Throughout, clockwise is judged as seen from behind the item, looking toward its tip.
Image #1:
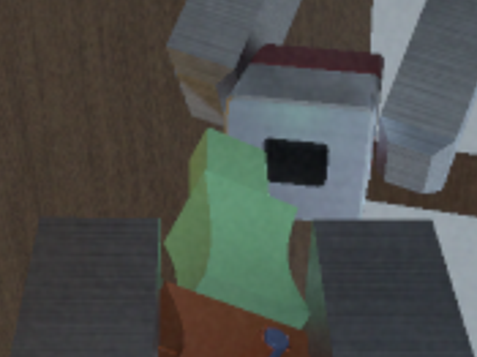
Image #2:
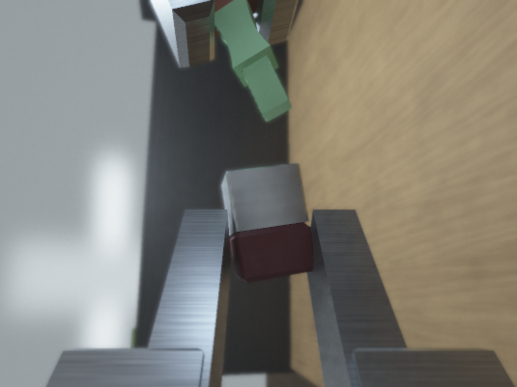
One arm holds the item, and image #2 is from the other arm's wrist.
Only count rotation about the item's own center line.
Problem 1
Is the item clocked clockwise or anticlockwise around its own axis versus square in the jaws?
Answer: clockwise
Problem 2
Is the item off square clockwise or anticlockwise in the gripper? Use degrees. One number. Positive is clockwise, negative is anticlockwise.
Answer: +24.7
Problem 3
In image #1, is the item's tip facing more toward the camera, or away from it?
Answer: away
